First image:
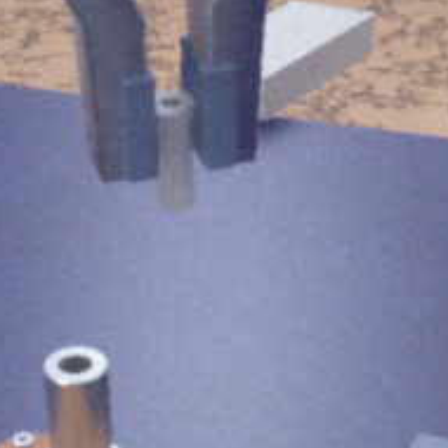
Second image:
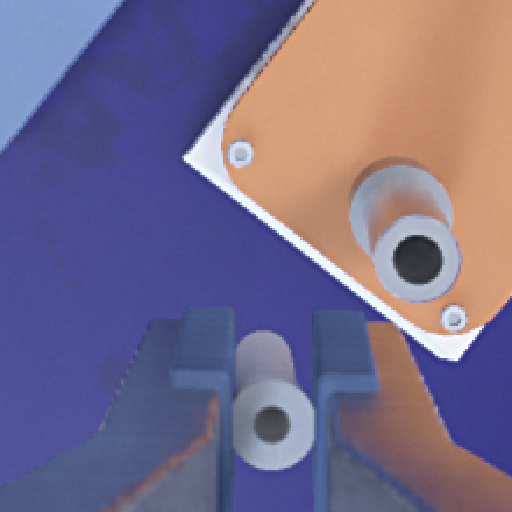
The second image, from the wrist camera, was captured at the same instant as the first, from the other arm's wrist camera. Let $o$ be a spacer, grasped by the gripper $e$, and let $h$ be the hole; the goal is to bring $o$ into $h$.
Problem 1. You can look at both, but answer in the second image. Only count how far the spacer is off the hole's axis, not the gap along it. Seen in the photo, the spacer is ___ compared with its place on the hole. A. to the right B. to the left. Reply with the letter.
B
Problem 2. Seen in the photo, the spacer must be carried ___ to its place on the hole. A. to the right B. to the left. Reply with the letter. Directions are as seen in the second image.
A
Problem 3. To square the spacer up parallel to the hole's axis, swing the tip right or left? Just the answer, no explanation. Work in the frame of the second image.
right
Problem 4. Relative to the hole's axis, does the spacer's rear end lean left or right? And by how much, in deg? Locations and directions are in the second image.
right, 4°
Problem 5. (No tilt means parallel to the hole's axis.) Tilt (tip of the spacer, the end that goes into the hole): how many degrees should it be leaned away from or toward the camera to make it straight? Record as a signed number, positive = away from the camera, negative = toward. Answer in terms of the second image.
-2°
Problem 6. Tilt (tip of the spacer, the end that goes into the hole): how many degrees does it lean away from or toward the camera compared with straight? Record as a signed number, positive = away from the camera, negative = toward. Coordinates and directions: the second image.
2°
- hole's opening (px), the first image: (75, 364)
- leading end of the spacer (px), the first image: (177, 200)
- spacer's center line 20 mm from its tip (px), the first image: (170, 106)
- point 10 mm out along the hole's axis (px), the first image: (72, 321)
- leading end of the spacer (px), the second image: (263, 359)
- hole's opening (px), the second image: (417, 259)
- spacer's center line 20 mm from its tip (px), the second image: (271, 422)
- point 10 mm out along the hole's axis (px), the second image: (426, 281)
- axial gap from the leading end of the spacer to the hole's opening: 31 mm
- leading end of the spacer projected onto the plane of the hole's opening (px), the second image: (265, 280)
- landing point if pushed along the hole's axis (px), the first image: (180, 337)
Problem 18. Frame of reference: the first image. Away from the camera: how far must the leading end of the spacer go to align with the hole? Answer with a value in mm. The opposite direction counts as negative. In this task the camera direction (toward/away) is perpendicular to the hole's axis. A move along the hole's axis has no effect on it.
-8
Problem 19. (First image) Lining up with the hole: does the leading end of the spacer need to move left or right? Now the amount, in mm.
left, 21 mm
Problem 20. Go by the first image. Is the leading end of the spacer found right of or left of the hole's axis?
right
